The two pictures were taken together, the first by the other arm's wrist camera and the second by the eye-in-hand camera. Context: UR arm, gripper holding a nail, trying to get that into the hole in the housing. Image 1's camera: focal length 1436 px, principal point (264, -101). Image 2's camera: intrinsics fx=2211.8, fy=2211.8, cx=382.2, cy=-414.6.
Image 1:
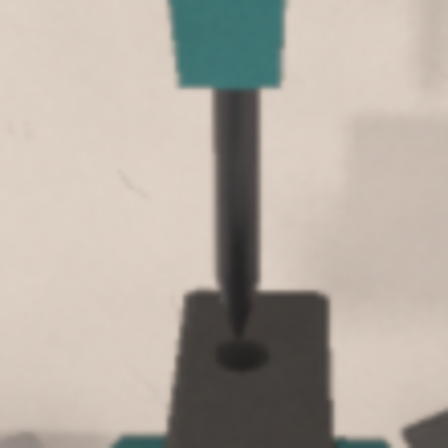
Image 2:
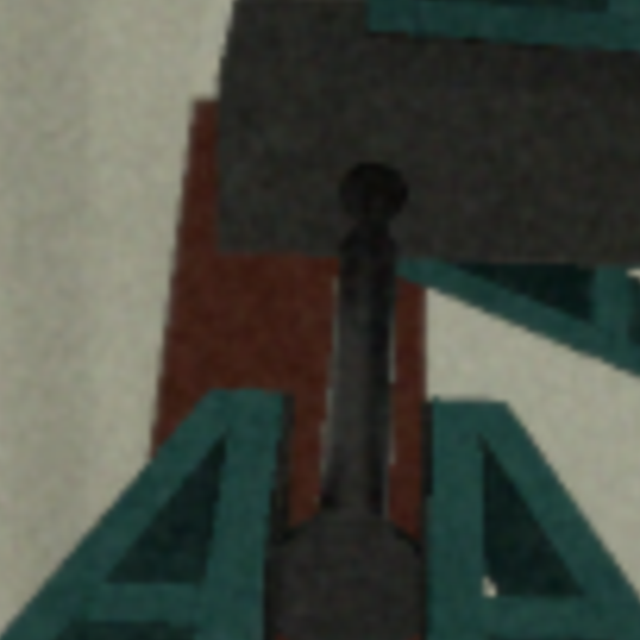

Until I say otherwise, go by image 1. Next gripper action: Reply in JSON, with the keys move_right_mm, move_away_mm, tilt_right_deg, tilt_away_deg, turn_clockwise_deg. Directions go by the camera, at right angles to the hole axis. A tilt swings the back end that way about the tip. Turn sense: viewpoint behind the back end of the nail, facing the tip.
{"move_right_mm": 0.3, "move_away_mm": 0.0, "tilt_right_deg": 0, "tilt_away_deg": 0, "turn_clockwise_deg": 0}
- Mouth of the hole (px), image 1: (241, 355)
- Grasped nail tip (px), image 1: (238, 337)
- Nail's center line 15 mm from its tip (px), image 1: (237, 193)
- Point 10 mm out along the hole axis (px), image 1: (241, 261)
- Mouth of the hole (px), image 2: (372, 193)
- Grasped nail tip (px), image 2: (371, 209)
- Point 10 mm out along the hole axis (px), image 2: (368, 262)
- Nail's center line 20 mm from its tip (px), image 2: (362, 362)
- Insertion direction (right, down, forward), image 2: [0.03, -0.23, 0.97]
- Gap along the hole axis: 1.9 mm
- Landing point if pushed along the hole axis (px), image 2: (372, 196)
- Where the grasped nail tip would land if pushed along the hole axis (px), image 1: (238, 355)
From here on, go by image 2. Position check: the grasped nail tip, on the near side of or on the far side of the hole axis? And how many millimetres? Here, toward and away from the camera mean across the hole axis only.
0.3 mm to the far side
